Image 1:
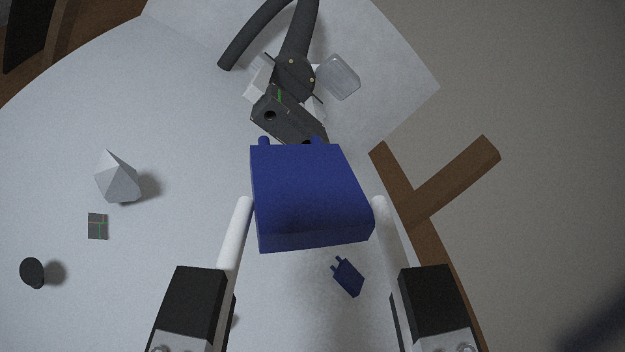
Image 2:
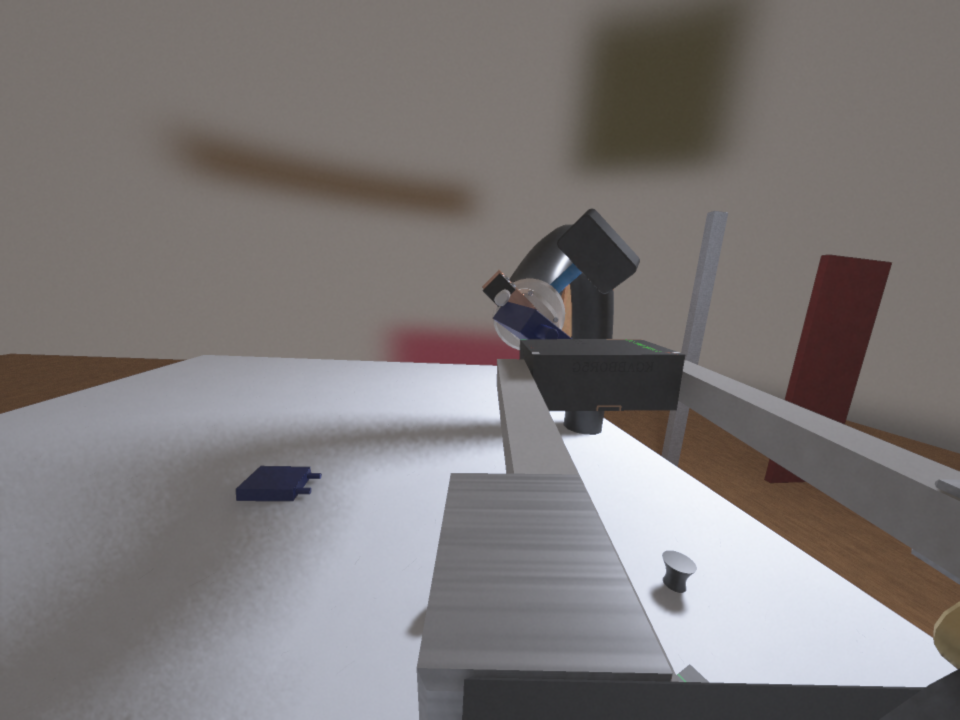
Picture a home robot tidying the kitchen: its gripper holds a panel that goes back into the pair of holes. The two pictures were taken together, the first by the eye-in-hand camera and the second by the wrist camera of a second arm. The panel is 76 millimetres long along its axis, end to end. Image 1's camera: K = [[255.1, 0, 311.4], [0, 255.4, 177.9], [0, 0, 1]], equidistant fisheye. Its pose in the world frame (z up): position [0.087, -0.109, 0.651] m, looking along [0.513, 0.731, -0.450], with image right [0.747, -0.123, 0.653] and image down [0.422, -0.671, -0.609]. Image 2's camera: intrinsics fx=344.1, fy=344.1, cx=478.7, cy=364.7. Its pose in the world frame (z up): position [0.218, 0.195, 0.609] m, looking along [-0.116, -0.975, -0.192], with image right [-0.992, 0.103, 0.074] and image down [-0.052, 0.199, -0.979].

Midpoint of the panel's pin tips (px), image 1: (289, 139)
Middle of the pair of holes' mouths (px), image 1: (289, 130)
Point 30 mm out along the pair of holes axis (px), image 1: (290, 154)
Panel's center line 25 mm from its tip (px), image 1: (297, 164)
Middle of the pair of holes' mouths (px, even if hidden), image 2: (583, 360)
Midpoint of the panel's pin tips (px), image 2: (575, 354)
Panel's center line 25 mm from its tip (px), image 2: (555, 345)
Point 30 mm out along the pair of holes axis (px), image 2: (565, 348)
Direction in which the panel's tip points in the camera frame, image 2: [0.20, 0.25, -0.95]
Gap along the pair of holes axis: 12.4 mm
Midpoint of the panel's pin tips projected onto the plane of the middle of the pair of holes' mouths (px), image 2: (583, 360)
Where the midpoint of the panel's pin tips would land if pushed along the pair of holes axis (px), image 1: (289, 130)

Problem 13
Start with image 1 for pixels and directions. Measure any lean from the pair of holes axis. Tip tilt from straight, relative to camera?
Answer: 6° toward the camera.

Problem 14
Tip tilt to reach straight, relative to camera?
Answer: 6° away from the camera.

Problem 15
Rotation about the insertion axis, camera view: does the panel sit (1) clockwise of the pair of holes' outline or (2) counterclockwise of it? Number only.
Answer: 2

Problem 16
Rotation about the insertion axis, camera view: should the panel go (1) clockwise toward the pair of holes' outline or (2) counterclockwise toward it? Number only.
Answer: 1

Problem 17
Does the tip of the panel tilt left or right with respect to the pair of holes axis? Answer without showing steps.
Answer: Left

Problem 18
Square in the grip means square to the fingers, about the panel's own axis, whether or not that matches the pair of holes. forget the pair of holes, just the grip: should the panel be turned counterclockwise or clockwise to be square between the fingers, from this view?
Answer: counterclockwise

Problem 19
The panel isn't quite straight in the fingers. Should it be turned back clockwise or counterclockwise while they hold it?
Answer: It should be turned back counterclockwise, 10 degrees.
